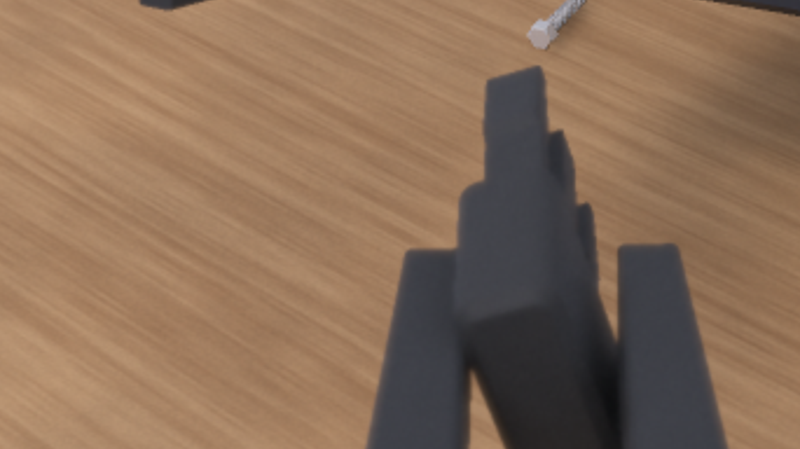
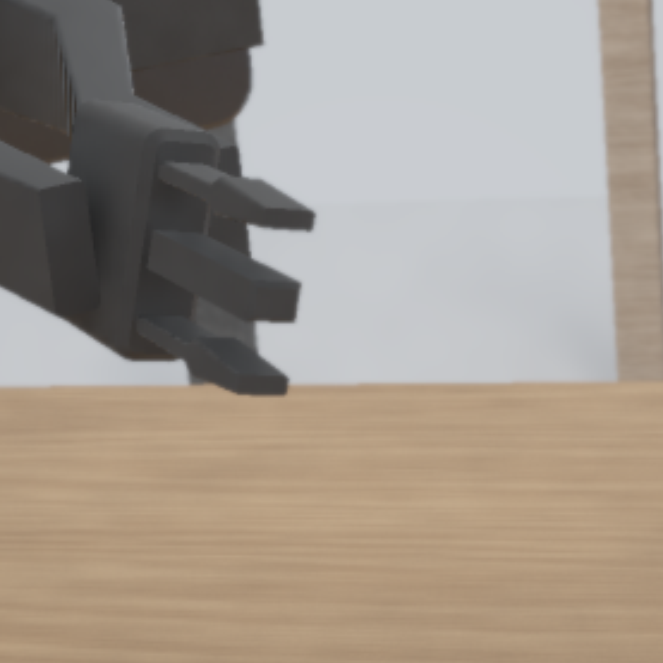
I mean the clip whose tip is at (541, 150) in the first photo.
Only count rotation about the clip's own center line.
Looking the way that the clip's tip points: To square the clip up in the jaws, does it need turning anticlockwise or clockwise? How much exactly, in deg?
16° clockwise
